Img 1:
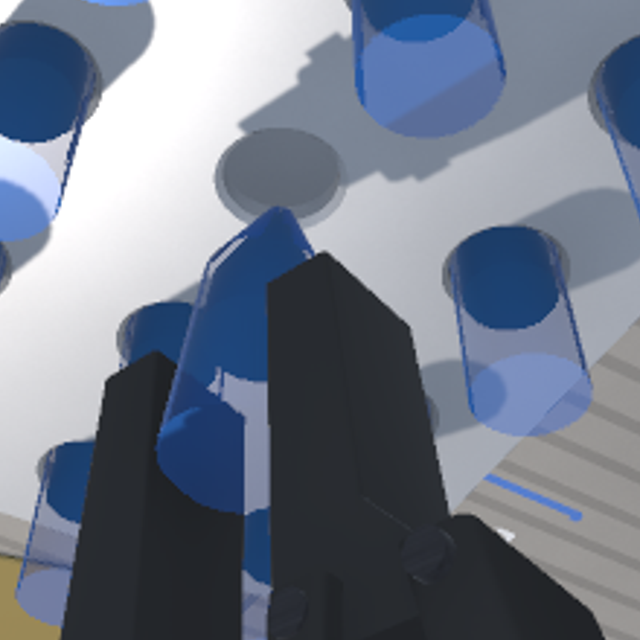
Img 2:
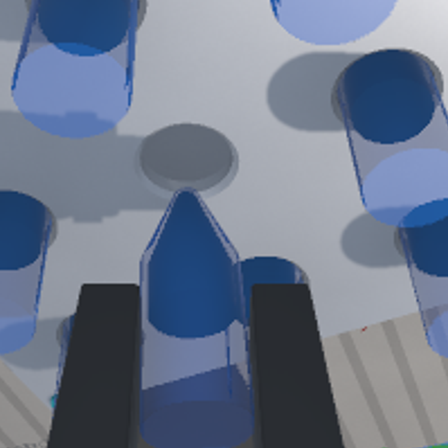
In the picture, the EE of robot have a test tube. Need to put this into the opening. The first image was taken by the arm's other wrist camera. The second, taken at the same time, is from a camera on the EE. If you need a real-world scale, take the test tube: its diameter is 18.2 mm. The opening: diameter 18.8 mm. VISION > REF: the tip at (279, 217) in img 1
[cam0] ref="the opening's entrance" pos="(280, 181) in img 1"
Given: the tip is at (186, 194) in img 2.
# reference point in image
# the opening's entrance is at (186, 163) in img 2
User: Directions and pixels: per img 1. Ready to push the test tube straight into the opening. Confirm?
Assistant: No. Tilt the test tube's tail end 5° right and 4° farther from the camera, pivoting on its tip. Then slide it straight in.
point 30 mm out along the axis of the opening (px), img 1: (275, 319)
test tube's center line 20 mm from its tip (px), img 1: (262, 305)
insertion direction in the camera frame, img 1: [0.04, -0.56, 0.83]
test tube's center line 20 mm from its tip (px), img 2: (190, 281)
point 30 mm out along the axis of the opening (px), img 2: (187, 278)
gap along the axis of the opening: 8.9 mm
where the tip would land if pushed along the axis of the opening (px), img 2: (186, 163)
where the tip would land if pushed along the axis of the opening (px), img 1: (281, 181)
